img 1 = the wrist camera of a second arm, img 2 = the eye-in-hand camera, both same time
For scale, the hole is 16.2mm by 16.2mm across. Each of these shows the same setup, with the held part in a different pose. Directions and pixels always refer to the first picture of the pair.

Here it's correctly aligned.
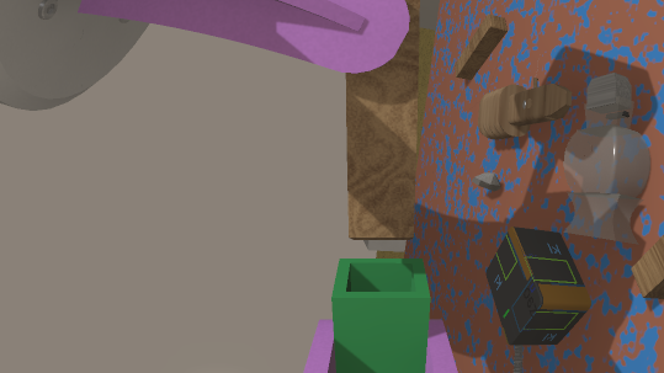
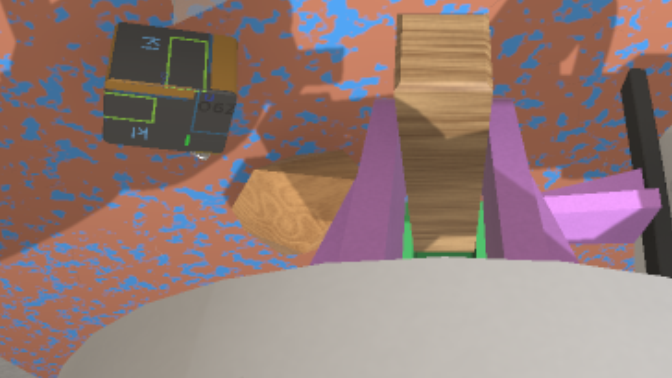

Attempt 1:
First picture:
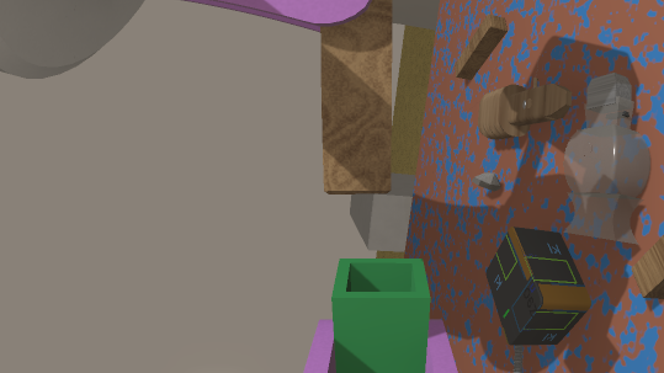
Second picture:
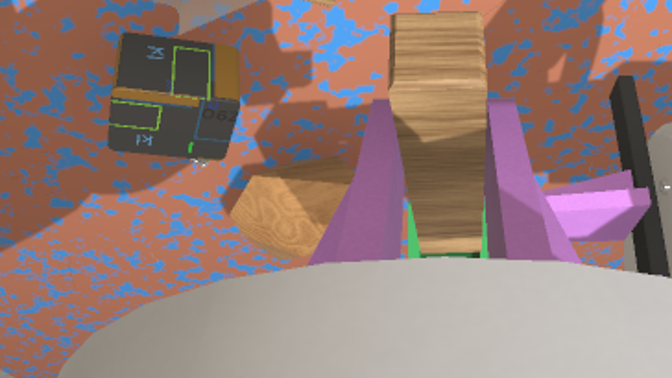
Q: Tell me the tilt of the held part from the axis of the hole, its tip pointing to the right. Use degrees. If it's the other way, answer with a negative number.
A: 0
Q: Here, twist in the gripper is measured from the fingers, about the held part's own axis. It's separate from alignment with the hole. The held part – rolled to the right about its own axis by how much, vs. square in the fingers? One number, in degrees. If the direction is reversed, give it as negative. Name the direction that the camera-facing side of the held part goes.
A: 1
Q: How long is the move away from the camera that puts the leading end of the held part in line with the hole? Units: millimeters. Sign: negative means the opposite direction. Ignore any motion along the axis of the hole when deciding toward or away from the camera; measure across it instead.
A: -0.6
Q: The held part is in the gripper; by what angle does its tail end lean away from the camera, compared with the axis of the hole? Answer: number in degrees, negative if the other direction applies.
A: 3
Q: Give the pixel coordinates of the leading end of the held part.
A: (359, 188)
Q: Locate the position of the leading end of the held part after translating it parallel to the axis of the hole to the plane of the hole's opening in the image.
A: (360, 275)

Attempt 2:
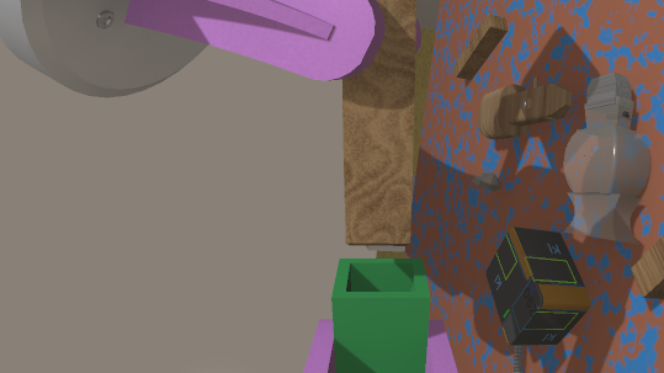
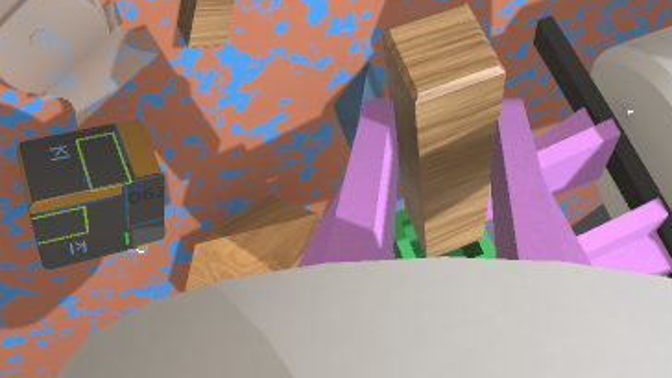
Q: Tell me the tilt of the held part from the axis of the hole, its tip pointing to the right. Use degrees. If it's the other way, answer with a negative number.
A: 0
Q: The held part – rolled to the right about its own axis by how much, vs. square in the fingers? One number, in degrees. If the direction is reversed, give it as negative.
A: 22
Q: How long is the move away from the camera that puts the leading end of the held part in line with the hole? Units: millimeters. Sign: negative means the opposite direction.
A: 0.2
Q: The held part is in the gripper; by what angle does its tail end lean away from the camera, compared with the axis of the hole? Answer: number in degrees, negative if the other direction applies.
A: 0
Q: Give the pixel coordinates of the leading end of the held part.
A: (378, 236)
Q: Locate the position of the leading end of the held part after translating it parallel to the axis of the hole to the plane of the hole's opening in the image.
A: (378, 276)
